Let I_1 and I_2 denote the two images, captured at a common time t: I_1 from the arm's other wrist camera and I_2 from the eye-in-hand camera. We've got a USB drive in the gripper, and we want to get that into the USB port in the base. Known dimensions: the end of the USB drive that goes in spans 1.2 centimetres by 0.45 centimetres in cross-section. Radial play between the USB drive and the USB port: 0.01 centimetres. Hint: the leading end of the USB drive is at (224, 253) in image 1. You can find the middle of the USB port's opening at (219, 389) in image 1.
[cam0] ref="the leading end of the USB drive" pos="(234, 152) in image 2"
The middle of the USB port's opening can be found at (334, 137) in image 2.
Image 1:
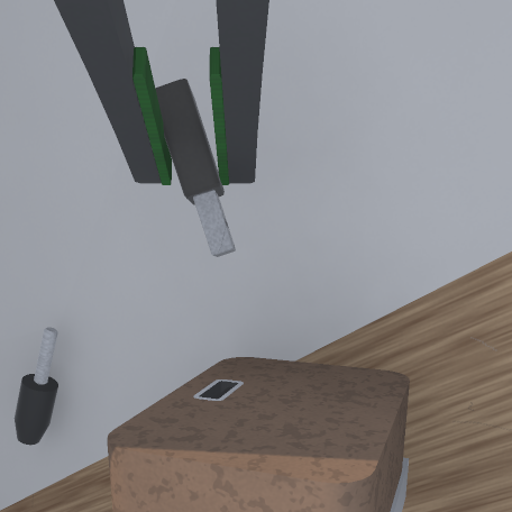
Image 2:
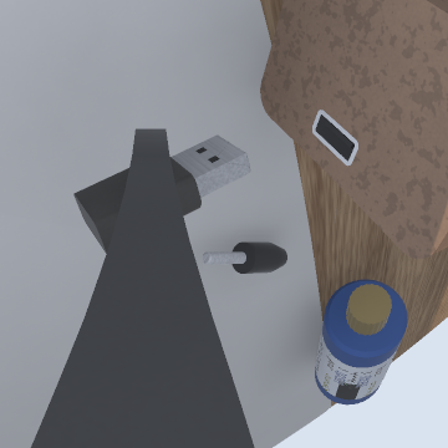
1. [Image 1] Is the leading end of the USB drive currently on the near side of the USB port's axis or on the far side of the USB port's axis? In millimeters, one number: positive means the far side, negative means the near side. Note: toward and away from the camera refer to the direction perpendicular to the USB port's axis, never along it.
-0.2

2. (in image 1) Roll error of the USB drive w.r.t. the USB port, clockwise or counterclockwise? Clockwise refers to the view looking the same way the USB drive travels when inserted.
Counterclockwise

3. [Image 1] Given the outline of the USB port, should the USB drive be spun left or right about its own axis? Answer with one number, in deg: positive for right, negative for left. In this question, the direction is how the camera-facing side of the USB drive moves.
-20

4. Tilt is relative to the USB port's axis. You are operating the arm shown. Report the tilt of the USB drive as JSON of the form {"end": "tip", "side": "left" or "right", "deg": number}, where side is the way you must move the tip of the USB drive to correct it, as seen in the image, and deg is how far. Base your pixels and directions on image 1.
{"end": "tip", "side": "left", "deg": 18}

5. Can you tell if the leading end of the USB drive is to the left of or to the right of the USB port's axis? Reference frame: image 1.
Right

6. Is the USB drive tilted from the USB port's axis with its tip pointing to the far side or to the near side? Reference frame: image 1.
Near side

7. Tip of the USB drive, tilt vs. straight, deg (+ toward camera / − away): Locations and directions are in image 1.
9°

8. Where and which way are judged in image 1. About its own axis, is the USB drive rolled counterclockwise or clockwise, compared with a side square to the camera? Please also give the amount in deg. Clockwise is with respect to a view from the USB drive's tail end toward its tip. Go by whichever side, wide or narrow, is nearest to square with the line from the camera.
Clockwise, 3°
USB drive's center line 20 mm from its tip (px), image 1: (193, 157)
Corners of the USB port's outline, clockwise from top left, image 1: (197, 396), (220, 380), (239, 382), (218, 399)
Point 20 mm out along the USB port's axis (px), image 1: (217, 300)
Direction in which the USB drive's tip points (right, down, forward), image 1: [0.31, 0.94, 0.17]
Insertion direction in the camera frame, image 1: [0.00, 0.95, 0.31]
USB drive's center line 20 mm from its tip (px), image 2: (146, 195)
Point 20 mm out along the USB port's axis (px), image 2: (270, 151)
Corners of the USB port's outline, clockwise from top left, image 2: (321, 113), (355, 144), (348, 161), (314, 130)
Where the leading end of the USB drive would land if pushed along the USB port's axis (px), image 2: (335, 130)
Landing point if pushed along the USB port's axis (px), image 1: (226, 389)

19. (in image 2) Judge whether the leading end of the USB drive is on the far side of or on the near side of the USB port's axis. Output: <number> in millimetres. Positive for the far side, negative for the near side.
-0.8

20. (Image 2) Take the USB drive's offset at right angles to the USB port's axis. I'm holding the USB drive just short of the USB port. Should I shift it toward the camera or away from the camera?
I should shift it away from the camera.
